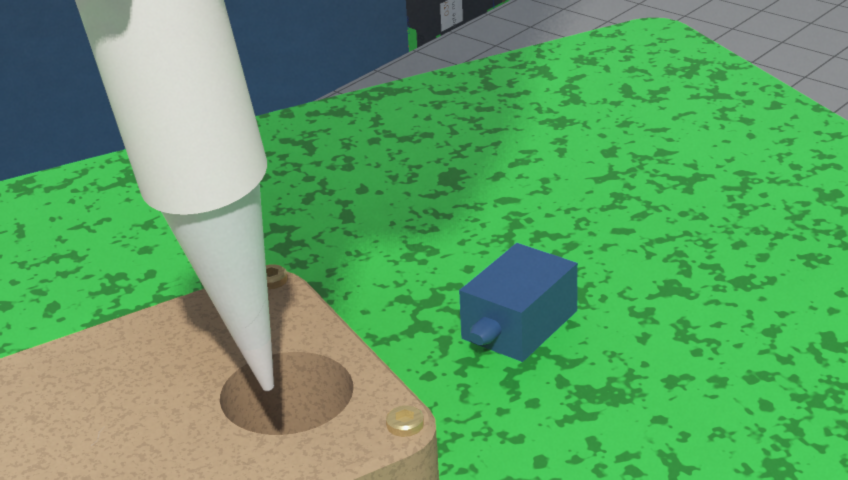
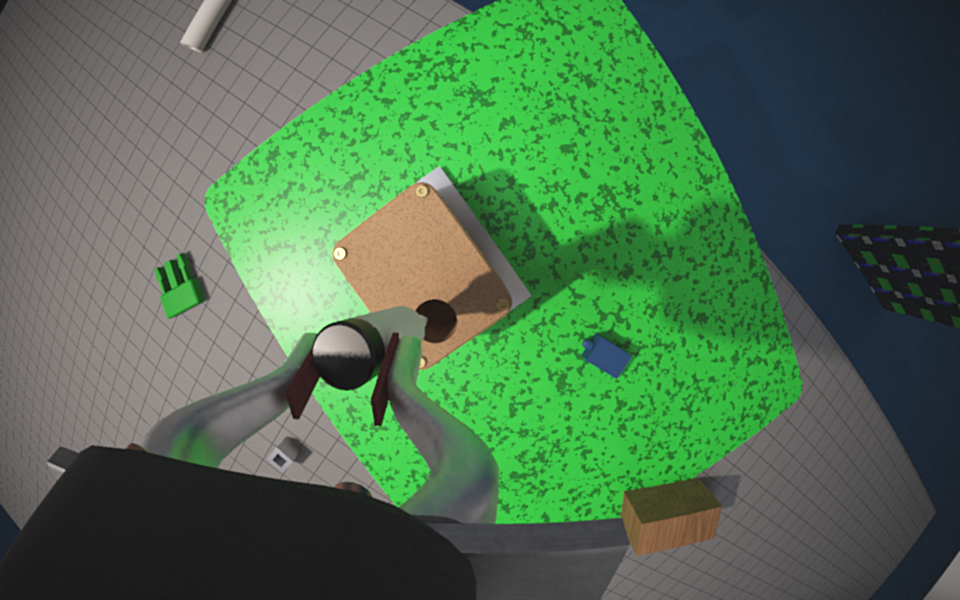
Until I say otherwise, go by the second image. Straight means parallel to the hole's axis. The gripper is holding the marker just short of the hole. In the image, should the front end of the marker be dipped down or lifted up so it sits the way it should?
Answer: up
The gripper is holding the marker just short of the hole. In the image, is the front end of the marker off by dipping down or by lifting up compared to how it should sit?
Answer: down
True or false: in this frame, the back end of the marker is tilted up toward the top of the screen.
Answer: True
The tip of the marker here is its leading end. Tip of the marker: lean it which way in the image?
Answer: Left
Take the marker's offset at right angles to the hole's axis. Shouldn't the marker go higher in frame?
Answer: No
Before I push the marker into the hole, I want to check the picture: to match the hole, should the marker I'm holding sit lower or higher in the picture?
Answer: lower
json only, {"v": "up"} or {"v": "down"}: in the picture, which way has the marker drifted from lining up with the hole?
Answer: {"v": "up"}
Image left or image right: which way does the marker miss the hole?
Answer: Image left
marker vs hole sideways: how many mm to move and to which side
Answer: 3.8 mm, right
